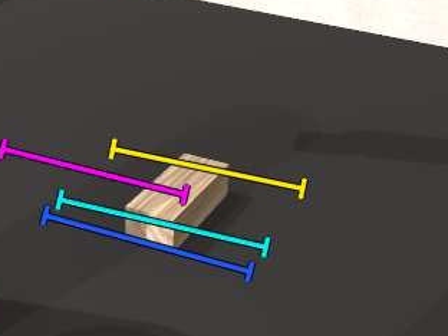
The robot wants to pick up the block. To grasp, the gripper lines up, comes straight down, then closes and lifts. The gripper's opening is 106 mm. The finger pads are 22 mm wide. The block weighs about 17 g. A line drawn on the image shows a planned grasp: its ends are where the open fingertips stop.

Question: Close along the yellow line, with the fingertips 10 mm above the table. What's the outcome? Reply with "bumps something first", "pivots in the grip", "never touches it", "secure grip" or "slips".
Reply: secure grip
